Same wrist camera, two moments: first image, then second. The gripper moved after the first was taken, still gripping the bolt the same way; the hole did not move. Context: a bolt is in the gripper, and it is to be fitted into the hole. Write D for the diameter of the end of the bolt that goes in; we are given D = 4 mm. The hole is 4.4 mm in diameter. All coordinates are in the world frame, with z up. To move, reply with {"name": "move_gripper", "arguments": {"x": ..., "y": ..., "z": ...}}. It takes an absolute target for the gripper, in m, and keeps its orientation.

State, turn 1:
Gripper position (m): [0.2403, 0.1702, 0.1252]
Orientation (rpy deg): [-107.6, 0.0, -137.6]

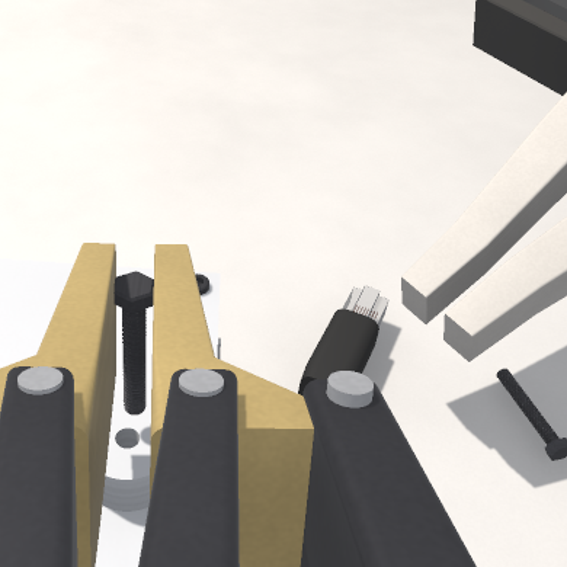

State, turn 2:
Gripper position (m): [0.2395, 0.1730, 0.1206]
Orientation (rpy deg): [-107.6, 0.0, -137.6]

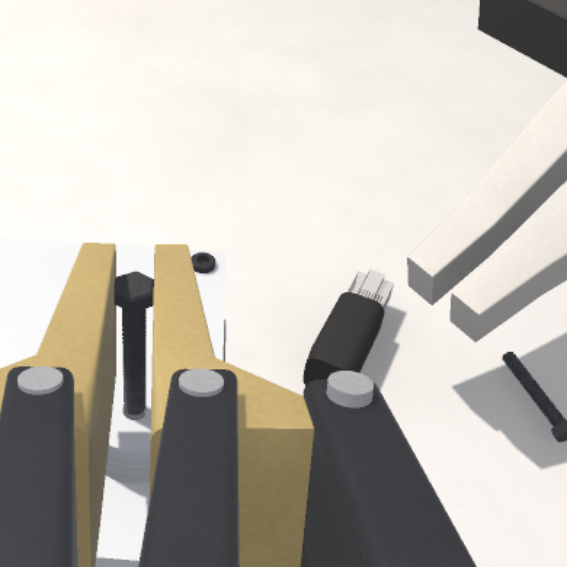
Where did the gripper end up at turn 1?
[0.2403, 0.1702, 0.1252]
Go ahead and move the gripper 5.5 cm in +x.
{"name": "move_gripper", "arguments": {"x": 0.2945, "y": 0.1730, "z": 0.1206}}
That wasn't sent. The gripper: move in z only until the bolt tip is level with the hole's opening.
{"name": "move_gripper", "arguments": {"x": 0.2395, "y": 0.1730, "z": 0.1196}}
